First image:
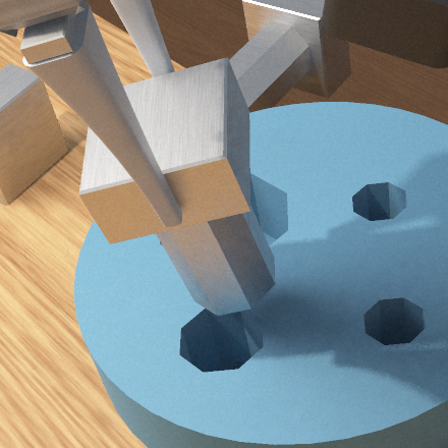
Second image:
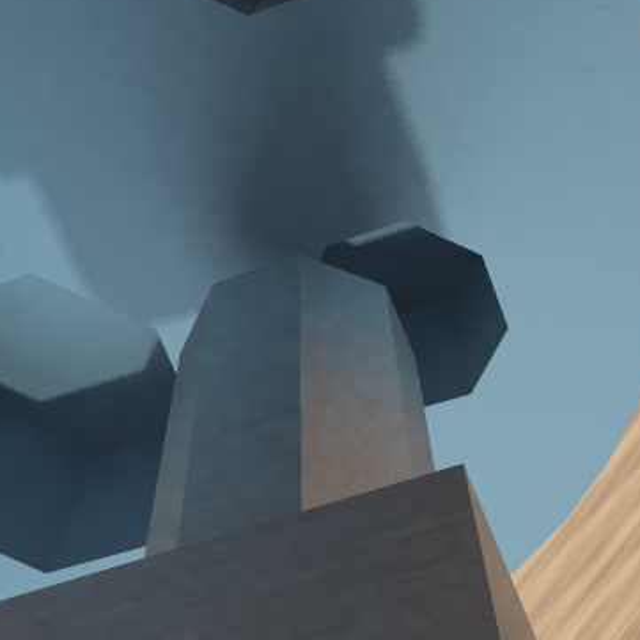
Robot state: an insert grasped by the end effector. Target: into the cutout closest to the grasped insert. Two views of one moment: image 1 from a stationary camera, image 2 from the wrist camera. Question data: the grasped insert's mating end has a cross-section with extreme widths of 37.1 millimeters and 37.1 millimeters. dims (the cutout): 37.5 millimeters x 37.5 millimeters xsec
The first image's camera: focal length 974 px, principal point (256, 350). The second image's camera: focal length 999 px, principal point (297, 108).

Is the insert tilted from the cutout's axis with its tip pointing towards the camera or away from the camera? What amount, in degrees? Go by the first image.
0°
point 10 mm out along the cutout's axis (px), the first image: (217, 323)
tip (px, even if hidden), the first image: (235, 281)
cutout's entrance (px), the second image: (399, 321)
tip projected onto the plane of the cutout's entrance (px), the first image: (242, 309)
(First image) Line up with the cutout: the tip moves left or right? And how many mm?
left, 12.2 mm
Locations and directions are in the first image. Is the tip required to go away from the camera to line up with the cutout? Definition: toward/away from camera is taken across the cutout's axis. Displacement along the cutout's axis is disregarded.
no
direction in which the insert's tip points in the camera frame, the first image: [0.30, 0.57, 0.76]
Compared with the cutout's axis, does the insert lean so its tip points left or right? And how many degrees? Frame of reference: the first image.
right, 10°
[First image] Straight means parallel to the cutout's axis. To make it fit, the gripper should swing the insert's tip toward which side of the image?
Left
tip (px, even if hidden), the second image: (297, 351)
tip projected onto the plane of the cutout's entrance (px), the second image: (307, 301)
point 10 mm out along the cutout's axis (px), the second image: (400, 346)
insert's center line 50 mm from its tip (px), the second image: (297, 597)
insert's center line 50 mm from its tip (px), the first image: (195, 204)
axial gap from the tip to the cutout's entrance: 19.2 mm
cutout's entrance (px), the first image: (221, 337)
